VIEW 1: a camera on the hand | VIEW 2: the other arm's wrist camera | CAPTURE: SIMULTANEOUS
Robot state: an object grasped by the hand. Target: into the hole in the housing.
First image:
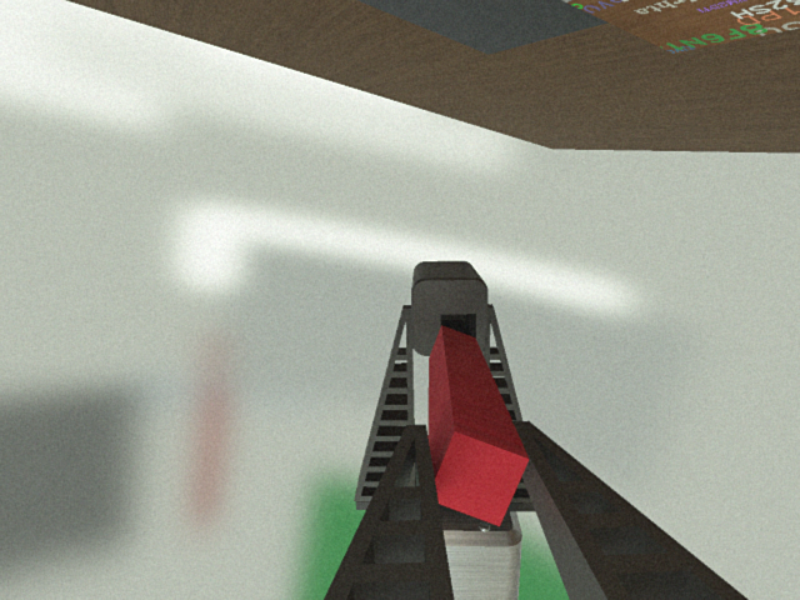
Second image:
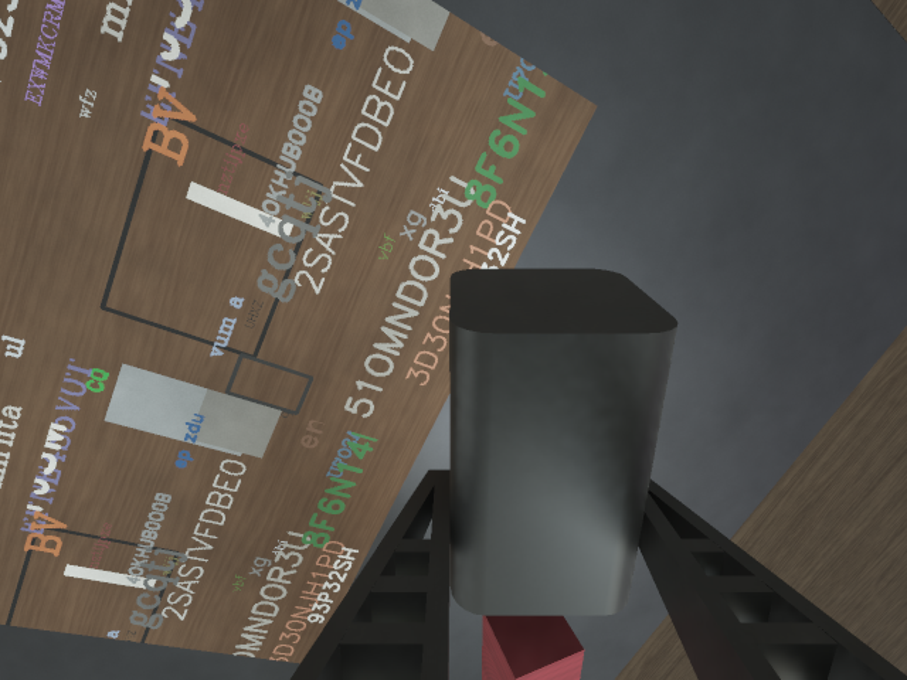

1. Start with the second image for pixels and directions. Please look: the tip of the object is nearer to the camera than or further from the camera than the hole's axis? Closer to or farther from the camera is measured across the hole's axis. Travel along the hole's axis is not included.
nearer
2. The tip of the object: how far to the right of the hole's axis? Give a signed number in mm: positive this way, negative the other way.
4.1
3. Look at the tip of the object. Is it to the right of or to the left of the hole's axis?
right
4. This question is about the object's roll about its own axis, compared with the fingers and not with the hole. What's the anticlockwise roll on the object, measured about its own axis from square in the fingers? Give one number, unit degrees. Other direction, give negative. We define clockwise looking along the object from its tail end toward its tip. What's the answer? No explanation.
-21
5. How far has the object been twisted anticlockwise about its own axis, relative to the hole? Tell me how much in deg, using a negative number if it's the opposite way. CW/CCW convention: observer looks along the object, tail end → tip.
-21
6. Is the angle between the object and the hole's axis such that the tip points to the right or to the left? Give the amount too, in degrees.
0 degrees
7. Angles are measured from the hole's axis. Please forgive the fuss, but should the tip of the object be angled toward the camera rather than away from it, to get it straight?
No
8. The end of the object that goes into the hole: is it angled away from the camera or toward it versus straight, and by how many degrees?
Toward the camera, 5°
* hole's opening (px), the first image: (458, 331)
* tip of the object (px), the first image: (452, 348)
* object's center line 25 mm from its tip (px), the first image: (455, 366)
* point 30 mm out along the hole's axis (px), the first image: (465, 355)
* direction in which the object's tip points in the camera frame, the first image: [0.07, -0.14, 0.99]
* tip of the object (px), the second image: (531, 629)
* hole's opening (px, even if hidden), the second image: (514, 566)
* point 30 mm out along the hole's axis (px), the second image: (508, 672)
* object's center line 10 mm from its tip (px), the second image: (529, 660)
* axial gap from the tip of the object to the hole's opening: 12.6 mm
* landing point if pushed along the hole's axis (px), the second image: (535, 581)
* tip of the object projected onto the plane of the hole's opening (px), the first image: (450, 338)
